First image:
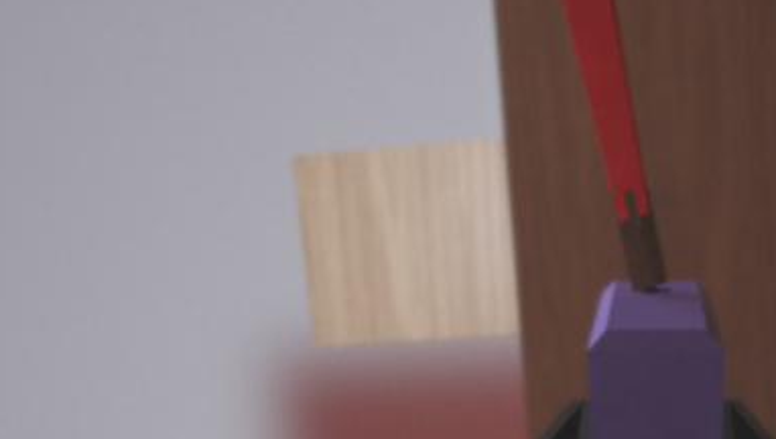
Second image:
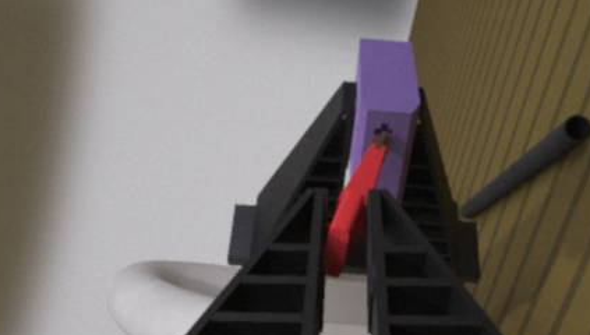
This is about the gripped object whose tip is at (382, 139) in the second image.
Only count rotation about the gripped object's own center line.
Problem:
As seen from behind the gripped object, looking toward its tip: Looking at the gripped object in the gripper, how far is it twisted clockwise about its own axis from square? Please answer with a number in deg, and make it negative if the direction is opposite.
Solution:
+10

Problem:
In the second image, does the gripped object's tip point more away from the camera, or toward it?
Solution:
Away

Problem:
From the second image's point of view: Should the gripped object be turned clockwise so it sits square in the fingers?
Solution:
No

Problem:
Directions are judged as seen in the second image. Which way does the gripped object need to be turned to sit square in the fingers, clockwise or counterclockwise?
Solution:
Counterclockwise
